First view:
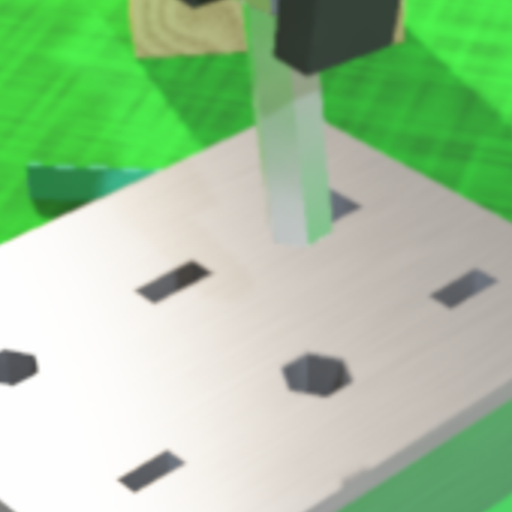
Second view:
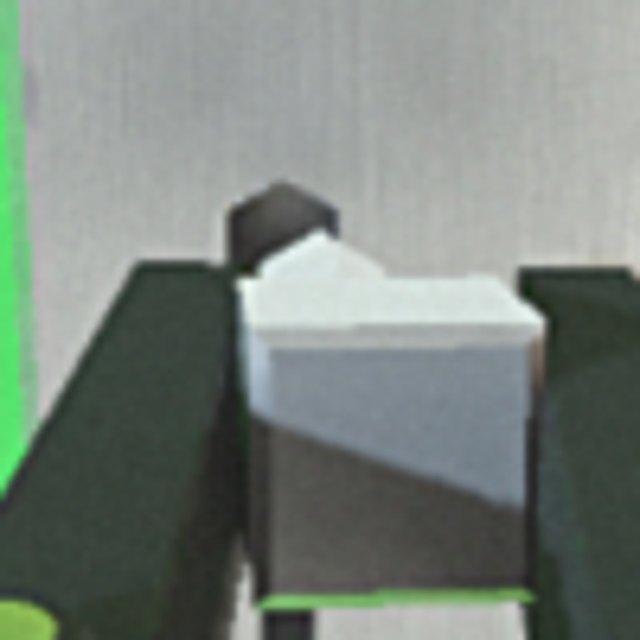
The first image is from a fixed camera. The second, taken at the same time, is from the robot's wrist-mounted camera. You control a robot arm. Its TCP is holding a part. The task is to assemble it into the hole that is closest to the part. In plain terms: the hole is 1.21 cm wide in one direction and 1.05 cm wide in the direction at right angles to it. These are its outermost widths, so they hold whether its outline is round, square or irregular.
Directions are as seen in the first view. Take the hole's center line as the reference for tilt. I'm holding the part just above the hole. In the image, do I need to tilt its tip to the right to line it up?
No
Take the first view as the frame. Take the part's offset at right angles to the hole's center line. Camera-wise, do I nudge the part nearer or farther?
nearer
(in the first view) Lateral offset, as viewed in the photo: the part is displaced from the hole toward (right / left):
Left
